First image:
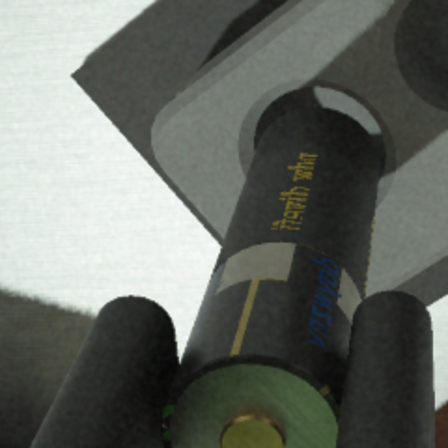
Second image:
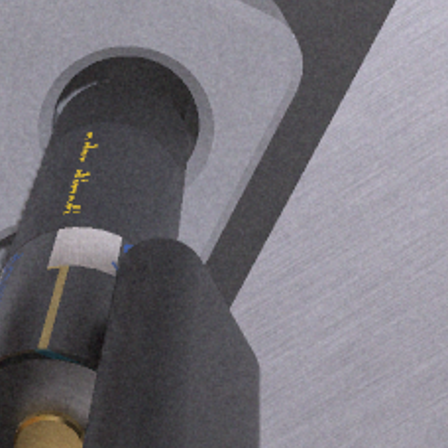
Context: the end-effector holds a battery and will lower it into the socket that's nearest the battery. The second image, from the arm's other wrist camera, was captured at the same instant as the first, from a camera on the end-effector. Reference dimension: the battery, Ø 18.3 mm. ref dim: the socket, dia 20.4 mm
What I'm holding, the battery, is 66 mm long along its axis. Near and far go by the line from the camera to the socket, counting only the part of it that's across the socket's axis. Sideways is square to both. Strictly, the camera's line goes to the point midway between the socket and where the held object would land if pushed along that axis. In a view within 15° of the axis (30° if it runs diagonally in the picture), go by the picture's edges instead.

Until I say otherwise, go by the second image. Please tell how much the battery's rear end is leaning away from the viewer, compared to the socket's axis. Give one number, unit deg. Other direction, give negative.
3
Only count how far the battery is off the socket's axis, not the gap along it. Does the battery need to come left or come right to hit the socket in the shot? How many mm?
Right, 0.9 mm
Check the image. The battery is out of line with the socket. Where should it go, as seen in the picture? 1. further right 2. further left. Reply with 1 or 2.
1
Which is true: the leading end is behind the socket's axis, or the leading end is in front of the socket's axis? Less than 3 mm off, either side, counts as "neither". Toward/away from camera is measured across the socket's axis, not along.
neither
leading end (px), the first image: (318, 163)
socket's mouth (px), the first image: (316, 155)
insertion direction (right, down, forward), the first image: [0.15, -0.38, 0.91]
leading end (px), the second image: (121, 143)
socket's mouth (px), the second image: (126, 131)
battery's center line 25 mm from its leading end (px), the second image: (100, 229)
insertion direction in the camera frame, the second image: [-0.11, -0.32, 0.94]
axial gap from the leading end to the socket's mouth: 3.2 mm
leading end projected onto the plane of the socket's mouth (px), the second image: (120, 134)
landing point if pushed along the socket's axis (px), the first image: (323, 154)
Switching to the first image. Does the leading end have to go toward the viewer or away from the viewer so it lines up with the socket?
away
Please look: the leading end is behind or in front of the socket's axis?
in front
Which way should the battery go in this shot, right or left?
It should go left.
